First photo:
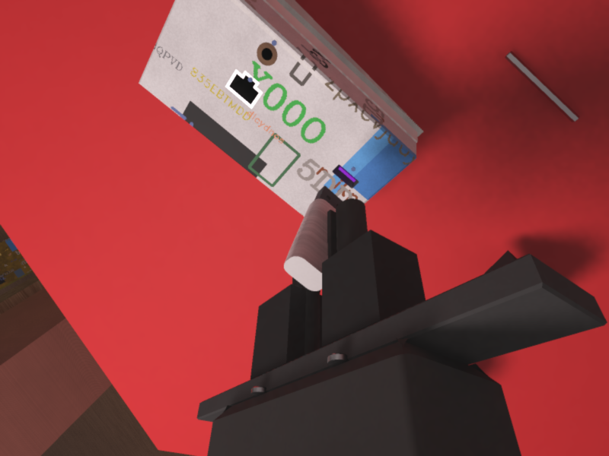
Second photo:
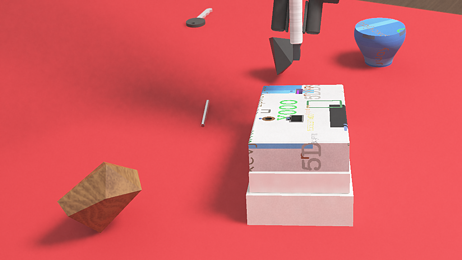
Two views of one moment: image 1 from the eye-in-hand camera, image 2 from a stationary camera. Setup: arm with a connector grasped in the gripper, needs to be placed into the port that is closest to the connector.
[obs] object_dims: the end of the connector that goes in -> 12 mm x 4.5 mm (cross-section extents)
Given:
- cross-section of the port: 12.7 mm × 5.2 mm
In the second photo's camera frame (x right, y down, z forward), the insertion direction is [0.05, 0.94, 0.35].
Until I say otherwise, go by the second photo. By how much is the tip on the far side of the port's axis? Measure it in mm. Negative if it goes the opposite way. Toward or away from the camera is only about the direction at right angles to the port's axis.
-2.9

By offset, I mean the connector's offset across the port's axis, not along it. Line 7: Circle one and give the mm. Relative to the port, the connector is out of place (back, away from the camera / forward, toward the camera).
Forward, toward the camera, 2.9 mm

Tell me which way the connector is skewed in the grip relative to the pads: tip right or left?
Right

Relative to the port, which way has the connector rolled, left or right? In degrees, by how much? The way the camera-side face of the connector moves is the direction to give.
2 deg left

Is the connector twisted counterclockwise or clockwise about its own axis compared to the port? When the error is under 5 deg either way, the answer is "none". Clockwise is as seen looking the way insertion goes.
none
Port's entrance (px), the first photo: (345,176)
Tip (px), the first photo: (332,198)
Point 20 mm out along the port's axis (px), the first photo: (338,197)
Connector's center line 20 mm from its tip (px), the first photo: (322,225)
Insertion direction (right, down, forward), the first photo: [0.24, -0.55, 0.80]
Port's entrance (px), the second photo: (298,91)
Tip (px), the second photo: (296,58)
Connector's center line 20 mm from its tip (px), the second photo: (296,30)
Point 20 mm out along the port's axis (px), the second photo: (298,64)
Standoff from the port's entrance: 25.5 mm
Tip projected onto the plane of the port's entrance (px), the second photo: (297,92)
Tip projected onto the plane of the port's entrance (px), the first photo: (342,171)
